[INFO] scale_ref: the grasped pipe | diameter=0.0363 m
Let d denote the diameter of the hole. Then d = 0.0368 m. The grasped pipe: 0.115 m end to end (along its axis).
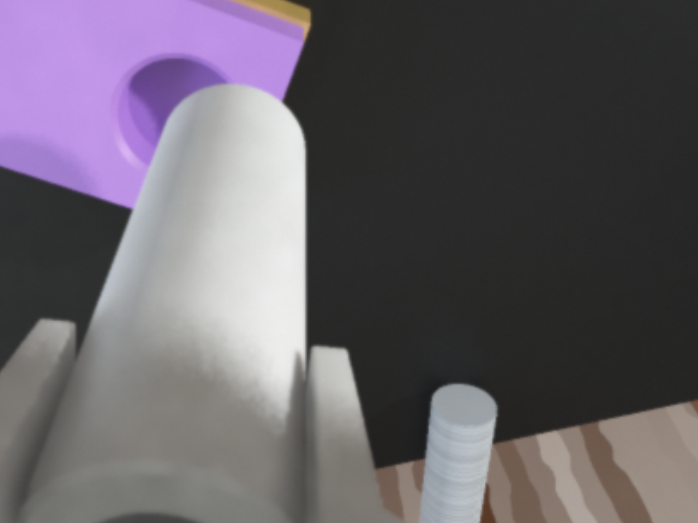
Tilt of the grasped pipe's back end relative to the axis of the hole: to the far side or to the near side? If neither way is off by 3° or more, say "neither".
Far side
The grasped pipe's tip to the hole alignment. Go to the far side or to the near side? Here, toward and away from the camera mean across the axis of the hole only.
Far side
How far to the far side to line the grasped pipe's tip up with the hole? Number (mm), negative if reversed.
9.6
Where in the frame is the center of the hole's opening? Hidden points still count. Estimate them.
(178,121)
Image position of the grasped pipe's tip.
(233,151)
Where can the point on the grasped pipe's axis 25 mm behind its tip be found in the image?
(224,201)
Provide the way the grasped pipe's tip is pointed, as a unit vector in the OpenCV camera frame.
[0.02, -0.54, 0.84]
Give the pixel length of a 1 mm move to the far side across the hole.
3.2
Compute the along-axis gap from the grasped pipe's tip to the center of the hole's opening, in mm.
33.1
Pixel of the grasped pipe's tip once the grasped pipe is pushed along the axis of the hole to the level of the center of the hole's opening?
(242,110)
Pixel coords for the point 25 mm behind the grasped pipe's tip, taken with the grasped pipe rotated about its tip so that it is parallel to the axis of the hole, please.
(224,192)
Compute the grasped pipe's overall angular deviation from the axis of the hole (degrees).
5.2
